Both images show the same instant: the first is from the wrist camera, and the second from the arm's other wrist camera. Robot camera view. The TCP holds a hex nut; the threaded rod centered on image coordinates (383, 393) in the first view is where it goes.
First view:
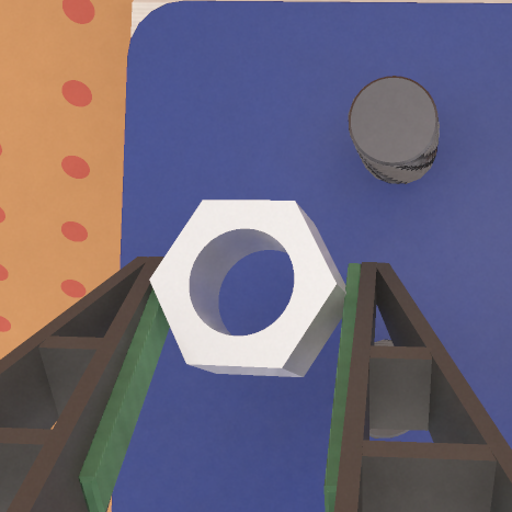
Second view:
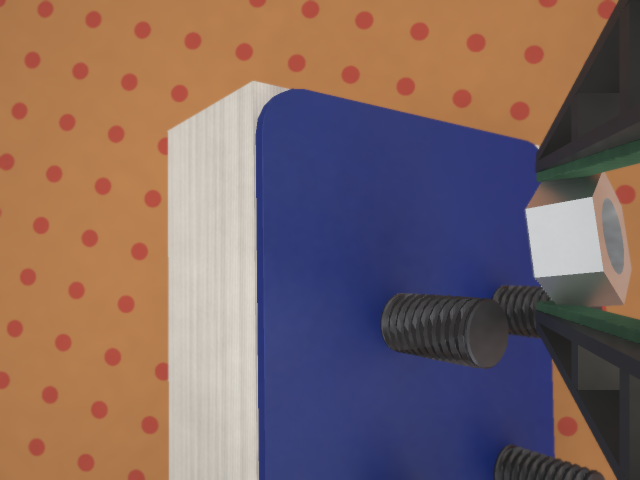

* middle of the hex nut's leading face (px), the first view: [266, 298]
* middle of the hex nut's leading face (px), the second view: [548, 244]
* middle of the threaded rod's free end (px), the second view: [489, 333]
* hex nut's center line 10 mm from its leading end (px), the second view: [612, 236]
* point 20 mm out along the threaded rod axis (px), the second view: [617, 350]
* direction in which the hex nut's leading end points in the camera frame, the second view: [-0.74, 0.14, 0.65]
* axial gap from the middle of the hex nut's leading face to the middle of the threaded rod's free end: 4 mm
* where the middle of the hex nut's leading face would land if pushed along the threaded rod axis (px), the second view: [526, 245]
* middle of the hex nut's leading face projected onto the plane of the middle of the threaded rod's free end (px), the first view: [272, 298]
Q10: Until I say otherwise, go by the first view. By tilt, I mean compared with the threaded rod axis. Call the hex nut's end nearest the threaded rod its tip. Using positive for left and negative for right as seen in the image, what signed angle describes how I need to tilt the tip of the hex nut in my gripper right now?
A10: 6°
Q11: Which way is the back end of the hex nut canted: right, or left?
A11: It's canted left.
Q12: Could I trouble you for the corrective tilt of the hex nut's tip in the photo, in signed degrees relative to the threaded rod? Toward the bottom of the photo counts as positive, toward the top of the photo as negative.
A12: -11°
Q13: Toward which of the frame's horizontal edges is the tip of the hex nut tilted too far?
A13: Toward the bottom edge
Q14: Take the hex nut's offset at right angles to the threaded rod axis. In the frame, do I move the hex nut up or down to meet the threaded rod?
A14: down
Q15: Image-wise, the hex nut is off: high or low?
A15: High
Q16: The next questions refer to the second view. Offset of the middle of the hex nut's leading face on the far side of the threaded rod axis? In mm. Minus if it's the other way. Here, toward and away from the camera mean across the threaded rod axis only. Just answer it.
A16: +11
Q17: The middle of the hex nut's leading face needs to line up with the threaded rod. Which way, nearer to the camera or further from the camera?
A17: nearer
